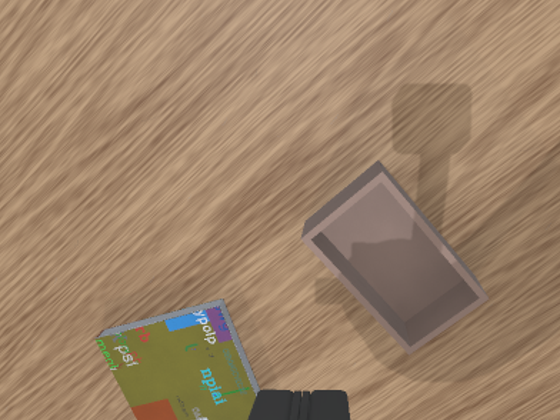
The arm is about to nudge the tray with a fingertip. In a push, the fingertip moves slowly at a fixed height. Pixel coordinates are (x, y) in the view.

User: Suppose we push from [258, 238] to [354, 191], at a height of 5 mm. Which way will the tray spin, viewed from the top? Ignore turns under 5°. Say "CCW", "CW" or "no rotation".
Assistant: CW
